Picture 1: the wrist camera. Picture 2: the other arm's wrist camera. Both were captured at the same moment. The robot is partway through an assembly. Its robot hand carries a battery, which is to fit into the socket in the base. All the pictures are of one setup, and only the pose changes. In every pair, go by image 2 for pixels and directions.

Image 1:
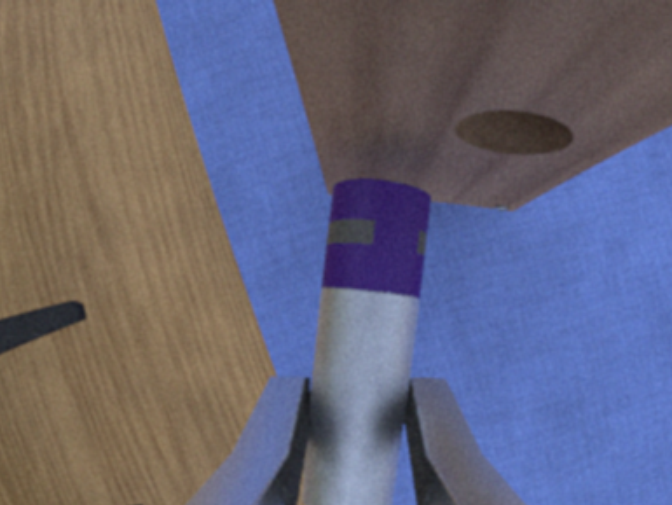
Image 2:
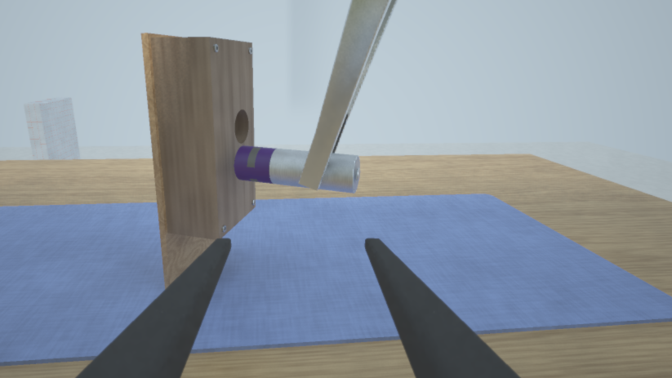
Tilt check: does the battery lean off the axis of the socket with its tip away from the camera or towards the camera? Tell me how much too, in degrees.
Away, 3 degrees
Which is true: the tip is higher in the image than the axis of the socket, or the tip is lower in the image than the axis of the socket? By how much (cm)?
Lower, 2.27 cm
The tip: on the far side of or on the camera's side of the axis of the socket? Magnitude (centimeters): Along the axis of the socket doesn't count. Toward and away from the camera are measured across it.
Camera's side, 1.85 cm
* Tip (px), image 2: (242, 162)
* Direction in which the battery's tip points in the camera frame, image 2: [-0.94, -0.10, 0.31]

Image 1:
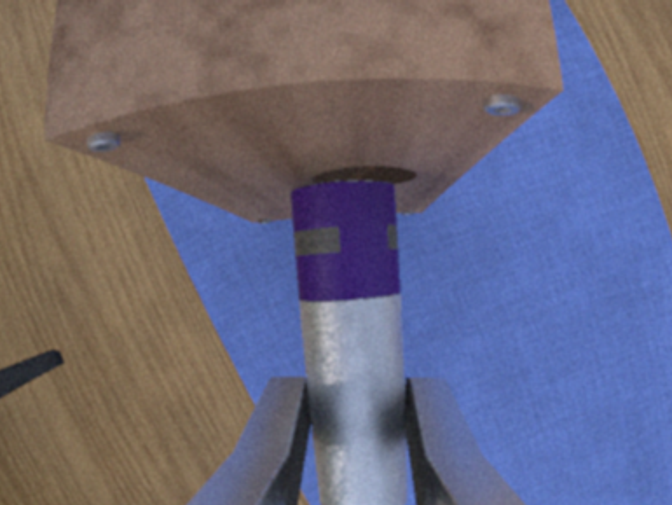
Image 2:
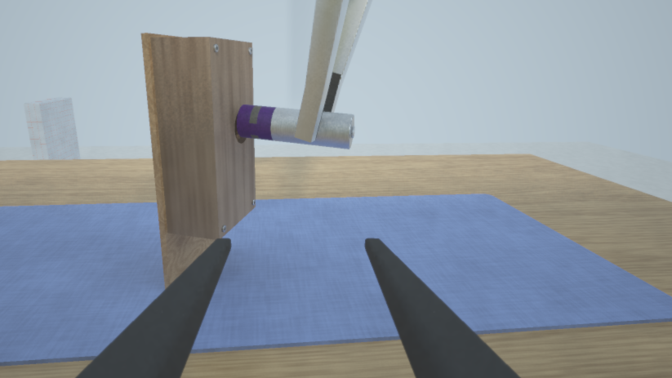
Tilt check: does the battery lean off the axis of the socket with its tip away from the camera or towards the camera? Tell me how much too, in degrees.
Towards, 1 degree
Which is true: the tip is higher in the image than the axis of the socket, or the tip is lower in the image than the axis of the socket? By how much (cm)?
Higher, 0.38 cm
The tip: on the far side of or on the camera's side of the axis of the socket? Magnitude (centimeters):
Camera's side, 0.53 cm
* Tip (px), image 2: (242, 120)
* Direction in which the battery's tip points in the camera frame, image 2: [-0.96, -0.12, 0.23]

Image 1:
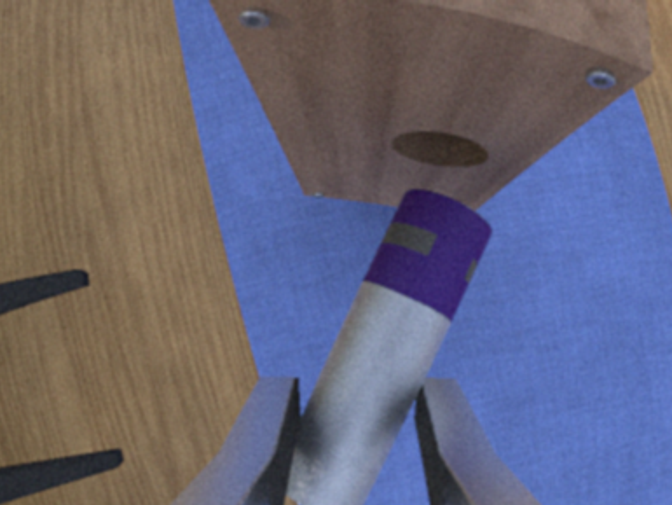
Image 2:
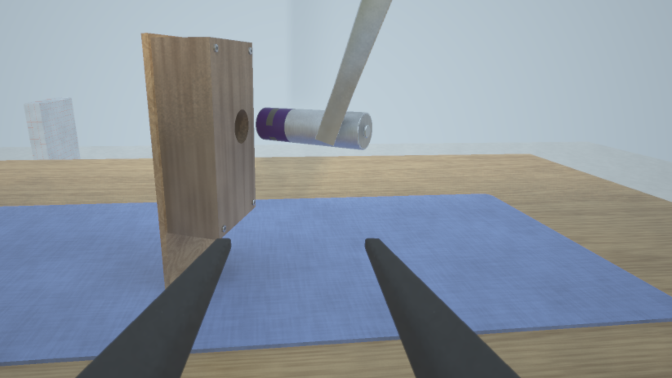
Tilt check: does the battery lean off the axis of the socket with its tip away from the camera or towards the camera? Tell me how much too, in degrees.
Away, 17 degrees
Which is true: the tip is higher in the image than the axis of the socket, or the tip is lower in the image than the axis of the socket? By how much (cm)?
Higher, 0.28 cm
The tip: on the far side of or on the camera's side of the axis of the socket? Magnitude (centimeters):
Far side, 0.29 cm
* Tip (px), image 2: (265, 123)
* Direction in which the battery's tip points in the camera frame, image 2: [-0.84, -0.12, 0.53]

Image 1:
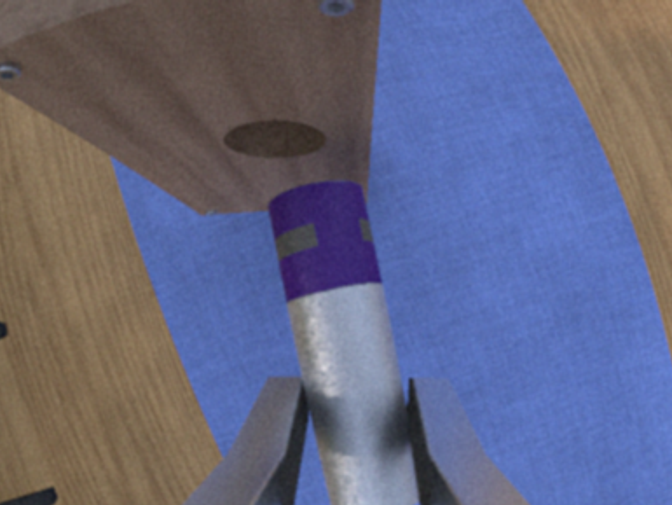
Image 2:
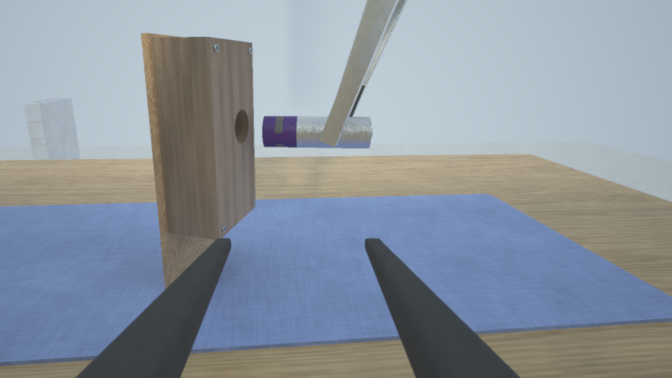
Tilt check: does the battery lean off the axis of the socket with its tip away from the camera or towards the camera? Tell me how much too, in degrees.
Towards, 11 degrees
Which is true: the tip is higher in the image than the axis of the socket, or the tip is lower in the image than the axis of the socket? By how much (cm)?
Lower, 0.23 cm
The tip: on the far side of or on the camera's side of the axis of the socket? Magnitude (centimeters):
Far side, 0.92 cm
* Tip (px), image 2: (264, 131)
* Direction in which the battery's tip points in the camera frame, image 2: [-1.00, -0.02, 0.07]

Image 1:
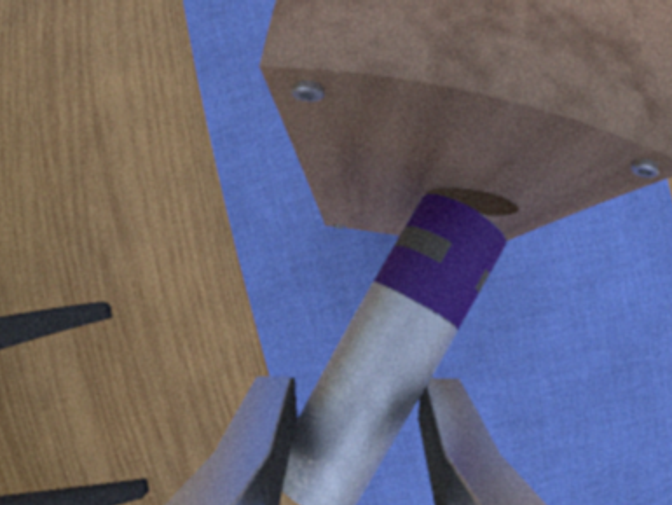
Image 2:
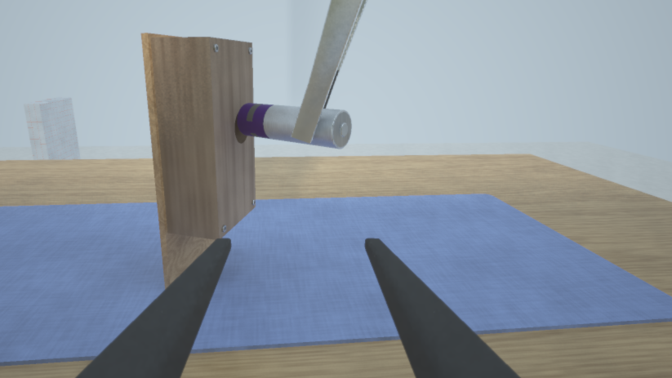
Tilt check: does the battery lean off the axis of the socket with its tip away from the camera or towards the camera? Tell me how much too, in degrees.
Away, 21 degrees
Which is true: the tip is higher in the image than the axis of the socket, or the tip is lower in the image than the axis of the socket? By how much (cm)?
Higher, 0.49 cm
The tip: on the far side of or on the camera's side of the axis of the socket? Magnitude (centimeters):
Camera's side, 0.29 cm
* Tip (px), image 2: (248, 119)
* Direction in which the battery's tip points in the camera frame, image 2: [-0.80, -0.15, 0.58]

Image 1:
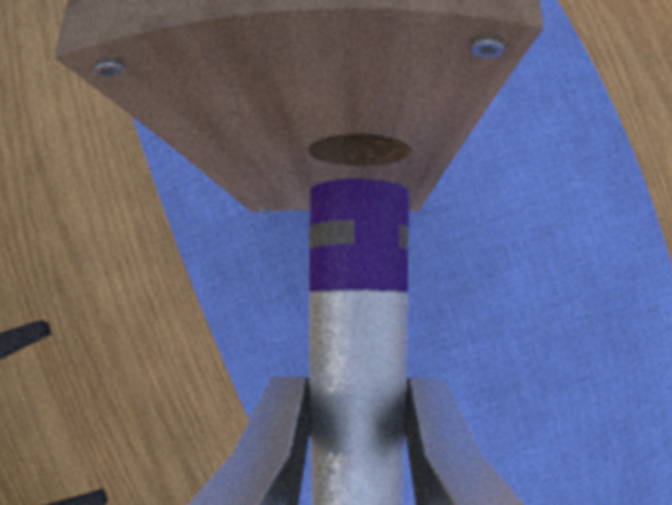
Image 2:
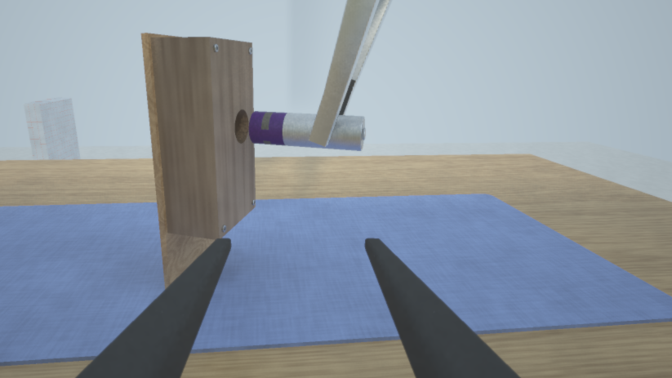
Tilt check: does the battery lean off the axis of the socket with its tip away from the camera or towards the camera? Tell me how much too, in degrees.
0 degrees
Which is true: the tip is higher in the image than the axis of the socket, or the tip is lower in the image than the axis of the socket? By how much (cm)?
0.00 cm
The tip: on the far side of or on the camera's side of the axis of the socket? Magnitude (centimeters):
0.00 cm
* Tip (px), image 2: (254, 127)
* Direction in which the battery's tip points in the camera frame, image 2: [-0.96, -0.08, 0.26]
